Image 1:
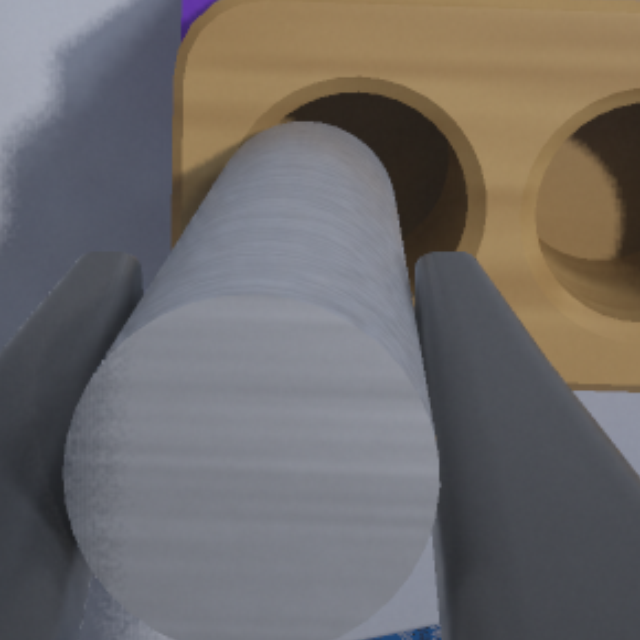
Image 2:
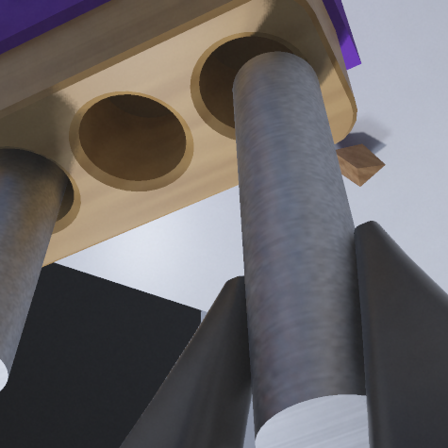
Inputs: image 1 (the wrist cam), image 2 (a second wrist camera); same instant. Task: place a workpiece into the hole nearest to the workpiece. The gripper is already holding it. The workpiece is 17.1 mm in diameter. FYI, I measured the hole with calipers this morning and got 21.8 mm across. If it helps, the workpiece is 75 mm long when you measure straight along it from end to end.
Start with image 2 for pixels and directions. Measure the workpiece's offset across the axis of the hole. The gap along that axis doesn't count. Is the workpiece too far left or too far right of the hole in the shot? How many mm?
Right, 4 mm
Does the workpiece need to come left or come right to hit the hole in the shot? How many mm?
Left, 4 mm
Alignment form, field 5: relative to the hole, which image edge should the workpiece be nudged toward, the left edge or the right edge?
Left edge
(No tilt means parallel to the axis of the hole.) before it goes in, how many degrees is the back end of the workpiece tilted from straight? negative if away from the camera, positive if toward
-2°
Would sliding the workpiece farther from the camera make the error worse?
No
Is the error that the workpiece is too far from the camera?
No
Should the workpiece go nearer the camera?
No
